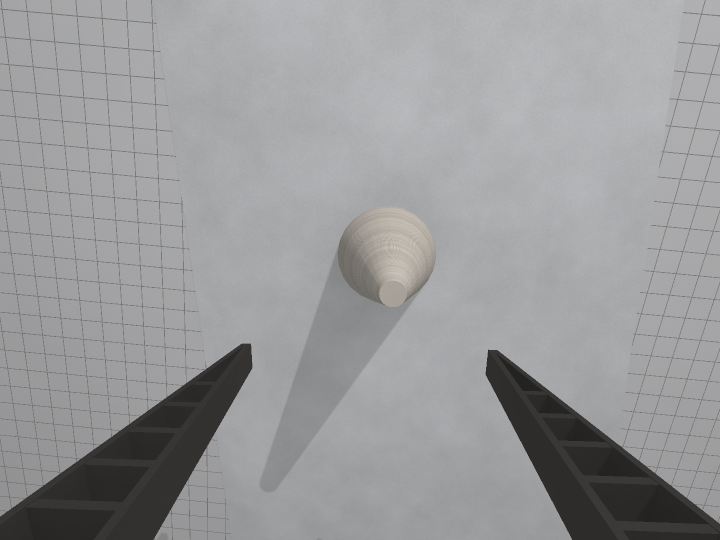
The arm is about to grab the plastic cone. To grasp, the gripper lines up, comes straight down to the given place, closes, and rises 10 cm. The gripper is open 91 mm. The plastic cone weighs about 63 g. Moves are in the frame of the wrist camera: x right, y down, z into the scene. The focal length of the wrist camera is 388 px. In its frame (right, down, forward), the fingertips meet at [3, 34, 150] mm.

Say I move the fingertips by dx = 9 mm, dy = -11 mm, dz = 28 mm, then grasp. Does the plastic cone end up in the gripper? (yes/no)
no

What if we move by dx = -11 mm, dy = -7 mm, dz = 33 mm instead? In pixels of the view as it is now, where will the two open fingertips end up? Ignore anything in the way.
[249, 324] and [441, 329]

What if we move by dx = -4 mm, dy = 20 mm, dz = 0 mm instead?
[241, 406] and [475, 413]
